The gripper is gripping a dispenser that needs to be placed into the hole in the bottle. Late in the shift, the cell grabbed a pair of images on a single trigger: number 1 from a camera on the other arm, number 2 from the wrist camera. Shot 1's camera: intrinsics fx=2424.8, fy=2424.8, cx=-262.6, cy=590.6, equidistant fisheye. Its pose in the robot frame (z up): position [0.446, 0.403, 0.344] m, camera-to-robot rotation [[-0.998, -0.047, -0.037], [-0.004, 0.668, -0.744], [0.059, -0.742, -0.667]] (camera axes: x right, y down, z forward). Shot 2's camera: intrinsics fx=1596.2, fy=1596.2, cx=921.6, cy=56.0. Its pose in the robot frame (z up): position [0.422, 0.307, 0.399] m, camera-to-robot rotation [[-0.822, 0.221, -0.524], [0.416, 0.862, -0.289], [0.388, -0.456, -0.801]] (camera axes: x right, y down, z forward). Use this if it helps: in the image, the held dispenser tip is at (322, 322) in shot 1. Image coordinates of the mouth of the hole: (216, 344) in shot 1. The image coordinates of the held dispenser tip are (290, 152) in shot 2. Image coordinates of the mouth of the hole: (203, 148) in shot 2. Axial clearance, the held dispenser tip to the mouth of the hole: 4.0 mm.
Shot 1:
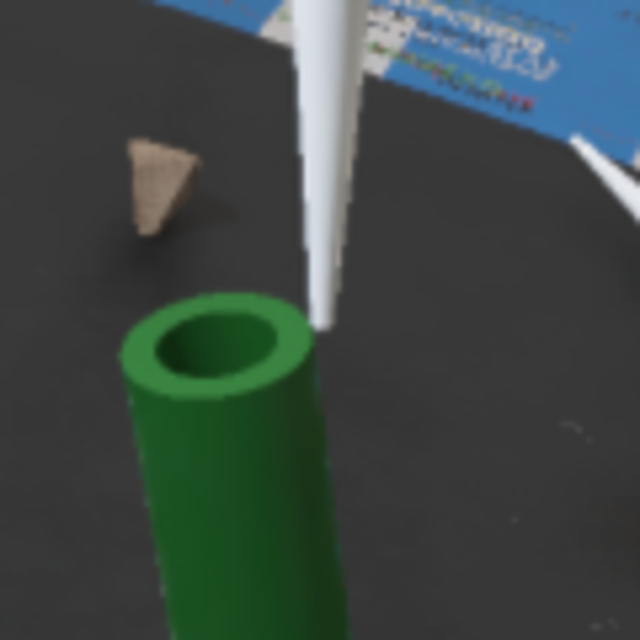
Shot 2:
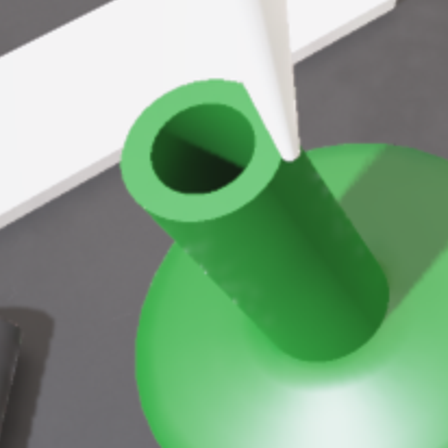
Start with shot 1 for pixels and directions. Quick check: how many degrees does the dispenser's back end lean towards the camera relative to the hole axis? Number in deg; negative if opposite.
3.6
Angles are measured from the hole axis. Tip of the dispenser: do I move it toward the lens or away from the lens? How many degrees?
Toward the lens, 3.6°
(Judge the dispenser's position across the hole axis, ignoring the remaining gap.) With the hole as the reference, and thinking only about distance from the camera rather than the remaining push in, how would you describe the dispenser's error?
Closer to the camera than the target
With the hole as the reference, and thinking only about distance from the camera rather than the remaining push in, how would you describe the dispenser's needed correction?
Further from the camera
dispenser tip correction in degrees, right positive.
8.1
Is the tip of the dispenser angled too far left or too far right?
Too far left
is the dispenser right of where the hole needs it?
yes
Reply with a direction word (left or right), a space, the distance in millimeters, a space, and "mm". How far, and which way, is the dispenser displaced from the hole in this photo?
right 9.4 mm
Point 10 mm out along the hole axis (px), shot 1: (200, 246)
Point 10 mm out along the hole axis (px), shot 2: (172, 110)
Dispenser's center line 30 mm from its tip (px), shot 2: (253, 26)
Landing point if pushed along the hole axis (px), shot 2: (300, 166)
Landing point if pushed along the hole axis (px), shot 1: (327, 362)
